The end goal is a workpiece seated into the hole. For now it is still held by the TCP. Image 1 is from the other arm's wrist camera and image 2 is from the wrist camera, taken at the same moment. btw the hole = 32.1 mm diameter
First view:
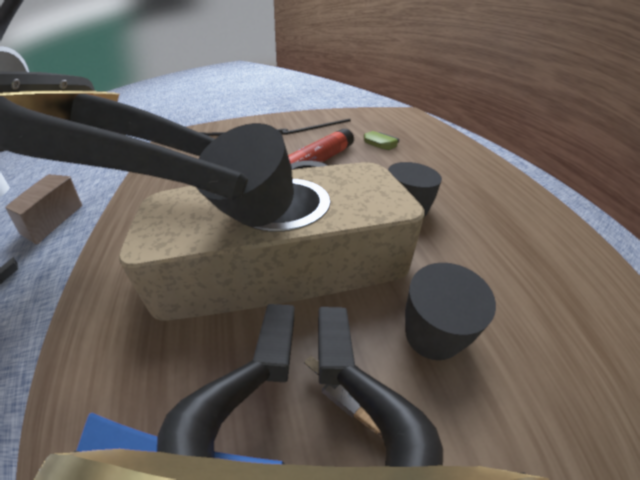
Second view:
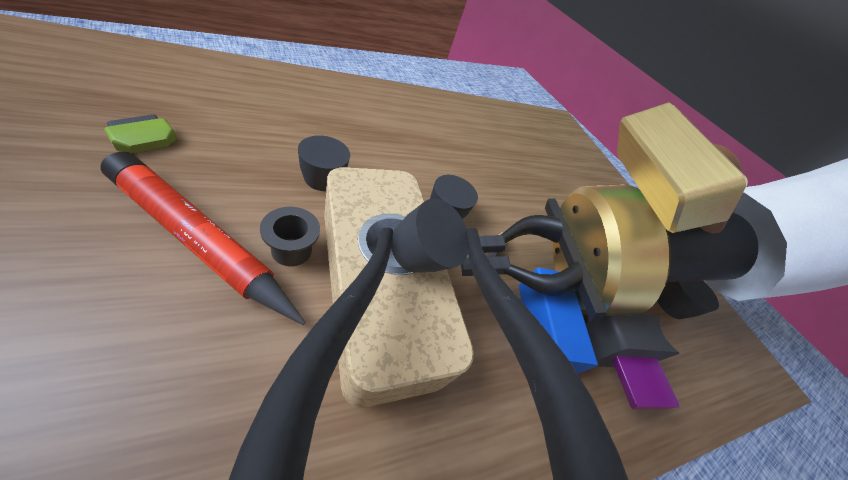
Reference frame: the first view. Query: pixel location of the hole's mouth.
[282, 200]
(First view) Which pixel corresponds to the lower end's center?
[262, 197]
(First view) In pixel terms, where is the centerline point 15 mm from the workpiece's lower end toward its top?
[247, 174]
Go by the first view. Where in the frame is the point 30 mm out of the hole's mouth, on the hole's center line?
[276, 132]
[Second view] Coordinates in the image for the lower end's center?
[411, 247]
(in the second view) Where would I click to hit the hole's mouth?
[396, 241]
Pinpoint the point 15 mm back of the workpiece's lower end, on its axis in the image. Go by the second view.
[430, 238]
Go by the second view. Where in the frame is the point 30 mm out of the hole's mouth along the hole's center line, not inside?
[410, 203]
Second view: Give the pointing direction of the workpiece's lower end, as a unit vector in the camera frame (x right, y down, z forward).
[-0.64, 0.31, 0.70]
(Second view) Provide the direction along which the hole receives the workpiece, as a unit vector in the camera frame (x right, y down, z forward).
[-0.29, 0.59, 0.75]
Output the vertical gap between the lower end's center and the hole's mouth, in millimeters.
5.9
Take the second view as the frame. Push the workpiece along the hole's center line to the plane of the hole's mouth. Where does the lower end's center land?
[408, 254]
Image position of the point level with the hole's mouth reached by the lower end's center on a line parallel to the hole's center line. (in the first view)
[263, 210]
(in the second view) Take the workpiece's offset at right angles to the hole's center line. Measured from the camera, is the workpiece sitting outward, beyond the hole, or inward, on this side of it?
Inward
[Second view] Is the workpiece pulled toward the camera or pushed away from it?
pulled
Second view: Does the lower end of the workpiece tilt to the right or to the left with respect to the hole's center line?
Left
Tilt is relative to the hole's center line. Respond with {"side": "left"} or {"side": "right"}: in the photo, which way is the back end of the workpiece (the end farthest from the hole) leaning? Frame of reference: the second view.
{"side": "right"}
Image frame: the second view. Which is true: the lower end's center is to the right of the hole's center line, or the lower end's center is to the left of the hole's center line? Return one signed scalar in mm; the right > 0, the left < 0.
8.7
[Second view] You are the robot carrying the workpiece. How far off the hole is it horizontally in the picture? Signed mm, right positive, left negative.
+8.7 mm
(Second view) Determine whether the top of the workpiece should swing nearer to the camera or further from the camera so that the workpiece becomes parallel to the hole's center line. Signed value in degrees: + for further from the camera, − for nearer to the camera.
5
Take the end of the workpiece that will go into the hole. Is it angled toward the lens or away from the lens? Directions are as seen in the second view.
Away from the lens
